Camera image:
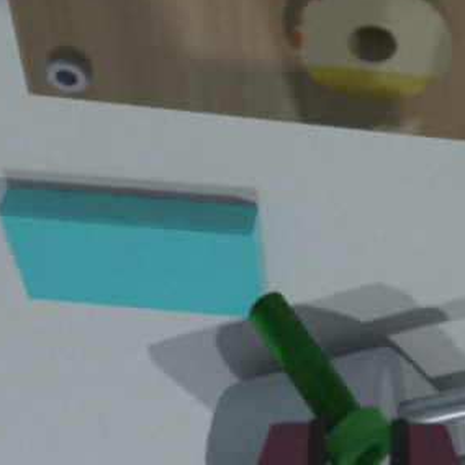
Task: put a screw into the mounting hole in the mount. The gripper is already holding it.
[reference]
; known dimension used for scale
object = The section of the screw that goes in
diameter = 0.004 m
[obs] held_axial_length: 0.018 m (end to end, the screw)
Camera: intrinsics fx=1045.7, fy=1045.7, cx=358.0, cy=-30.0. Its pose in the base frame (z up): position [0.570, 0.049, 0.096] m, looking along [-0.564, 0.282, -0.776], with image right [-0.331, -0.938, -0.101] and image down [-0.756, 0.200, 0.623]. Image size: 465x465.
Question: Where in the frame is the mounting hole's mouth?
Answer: (372, 44)
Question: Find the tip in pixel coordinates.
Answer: (265, 305)
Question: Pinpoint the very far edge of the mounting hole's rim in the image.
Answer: (368, 62)
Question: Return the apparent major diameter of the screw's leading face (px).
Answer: 42 px
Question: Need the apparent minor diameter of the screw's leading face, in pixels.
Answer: 22 px
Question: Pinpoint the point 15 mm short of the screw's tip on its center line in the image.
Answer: (347, 425)
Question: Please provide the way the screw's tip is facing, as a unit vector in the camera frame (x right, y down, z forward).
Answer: [-0.55, -0.50, 0.67]
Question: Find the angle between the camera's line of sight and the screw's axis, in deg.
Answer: 58 degrees
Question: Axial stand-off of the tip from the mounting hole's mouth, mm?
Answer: 8.7 mm
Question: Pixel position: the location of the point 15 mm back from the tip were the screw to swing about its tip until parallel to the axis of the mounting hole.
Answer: (236, 454)
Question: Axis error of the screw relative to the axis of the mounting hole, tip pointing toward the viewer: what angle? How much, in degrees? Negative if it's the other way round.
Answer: -8
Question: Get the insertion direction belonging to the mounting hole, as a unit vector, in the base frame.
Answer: [0.00, 0.00, -1.00]
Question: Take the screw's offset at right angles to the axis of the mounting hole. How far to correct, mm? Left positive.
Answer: -5.8 mm
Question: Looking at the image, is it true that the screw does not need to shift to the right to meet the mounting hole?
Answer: No
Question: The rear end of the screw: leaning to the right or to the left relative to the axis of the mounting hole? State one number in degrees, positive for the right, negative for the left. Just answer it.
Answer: +38
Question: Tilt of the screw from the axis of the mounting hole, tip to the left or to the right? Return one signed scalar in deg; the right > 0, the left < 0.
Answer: -38
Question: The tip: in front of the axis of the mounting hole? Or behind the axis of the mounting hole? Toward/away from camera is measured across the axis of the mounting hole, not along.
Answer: Behind
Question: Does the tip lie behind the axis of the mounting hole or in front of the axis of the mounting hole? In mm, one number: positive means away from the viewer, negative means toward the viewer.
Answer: +29.0
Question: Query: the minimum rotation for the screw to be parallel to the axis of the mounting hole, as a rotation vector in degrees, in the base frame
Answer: [-38, 11, 0]
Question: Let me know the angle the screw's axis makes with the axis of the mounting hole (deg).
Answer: 39 degrees
